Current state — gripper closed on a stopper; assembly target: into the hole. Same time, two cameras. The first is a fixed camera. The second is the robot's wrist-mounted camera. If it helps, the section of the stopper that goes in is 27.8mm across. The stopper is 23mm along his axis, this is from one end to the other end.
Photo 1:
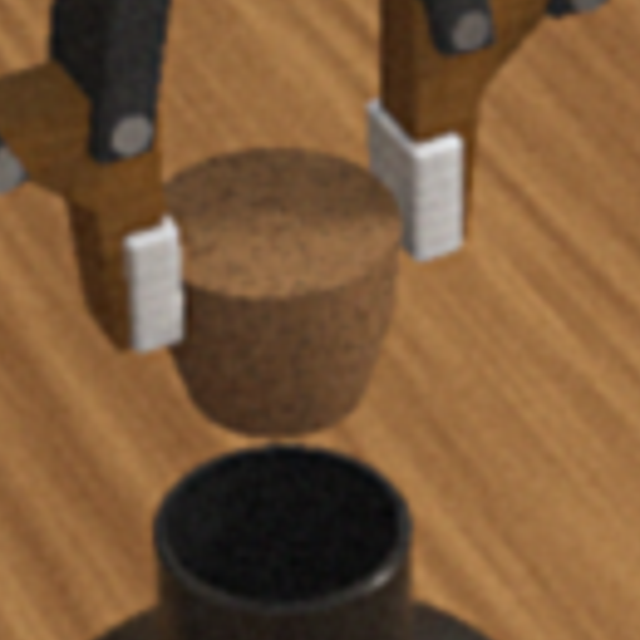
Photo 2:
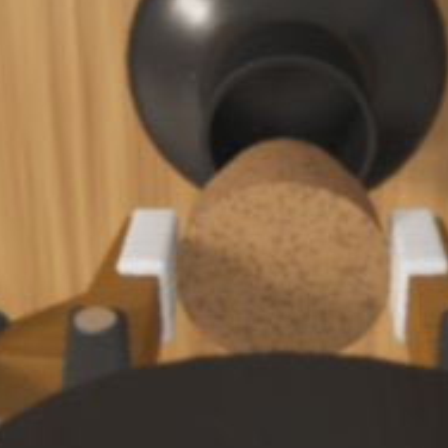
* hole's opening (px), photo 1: [282, 524]
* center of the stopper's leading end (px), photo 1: [277, 384]
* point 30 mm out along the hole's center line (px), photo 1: [276, 325]
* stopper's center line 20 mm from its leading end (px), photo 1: [272, 242]
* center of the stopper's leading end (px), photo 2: [284, 200]
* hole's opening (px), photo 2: [288, 141]
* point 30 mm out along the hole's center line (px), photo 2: [289, 220]
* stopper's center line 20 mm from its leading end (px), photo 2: [283, 268]
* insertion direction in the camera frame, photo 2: [0.00, -0.30, 0.95]
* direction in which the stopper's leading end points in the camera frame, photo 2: [0.01, -0.33, 0.94]
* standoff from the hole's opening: 19.8 mm
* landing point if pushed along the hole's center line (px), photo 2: [284, 150]
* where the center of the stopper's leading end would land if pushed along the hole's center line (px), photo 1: [281, 513]

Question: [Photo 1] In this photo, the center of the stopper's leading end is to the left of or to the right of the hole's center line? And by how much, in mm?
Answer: left, 0.1 mm

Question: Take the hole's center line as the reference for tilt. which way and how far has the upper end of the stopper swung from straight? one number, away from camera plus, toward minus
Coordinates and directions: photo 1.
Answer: +2°

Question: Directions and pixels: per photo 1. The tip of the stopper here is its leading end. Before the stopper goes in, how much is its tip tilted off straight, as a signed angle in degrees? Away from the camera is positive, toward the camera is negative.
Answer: -2°

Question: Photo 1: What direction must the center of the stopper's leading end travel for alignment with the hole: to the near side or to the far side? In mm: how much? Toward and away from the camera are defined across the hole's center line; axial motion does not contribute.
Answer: near side, 1.9 mm
